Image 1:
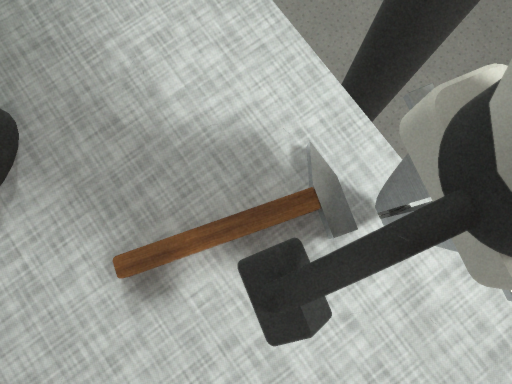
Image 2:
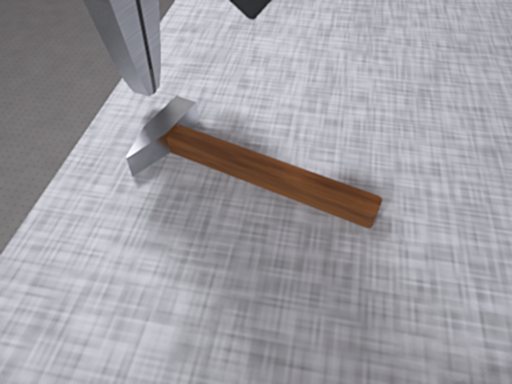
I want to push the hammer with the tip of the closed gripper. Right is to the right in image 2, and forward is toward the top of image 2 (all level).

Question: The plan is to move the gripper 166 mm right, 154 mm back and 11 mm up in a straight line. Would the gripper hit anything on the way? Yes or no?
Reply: Yes
